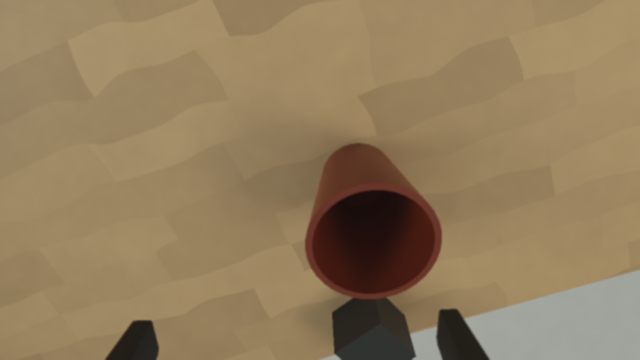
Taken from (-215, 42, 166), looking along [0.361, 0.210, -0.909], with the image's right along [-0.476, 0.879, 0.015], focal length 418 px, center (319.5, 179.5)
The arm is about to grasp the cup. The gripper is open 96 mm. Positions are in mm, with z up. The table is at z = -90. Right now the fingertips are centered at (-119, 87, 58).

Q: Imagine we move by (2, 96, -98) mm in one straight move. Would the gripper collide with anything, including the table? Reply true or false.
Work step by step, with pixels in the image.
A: Path of the gripper's tip: (296, 329) to (442, 267)
Height above the table: 148 mm to 50 mm
After 93 mm, a finger hits the cup at (317, 274).
Answer: true

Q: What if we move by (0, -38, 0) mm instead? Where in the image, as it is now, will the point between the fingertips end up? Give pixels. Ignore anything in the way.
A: (192, 288)

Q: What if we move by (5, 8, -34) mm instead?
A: (310, 284)

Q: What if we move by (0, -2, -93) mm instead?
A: (299, 201)
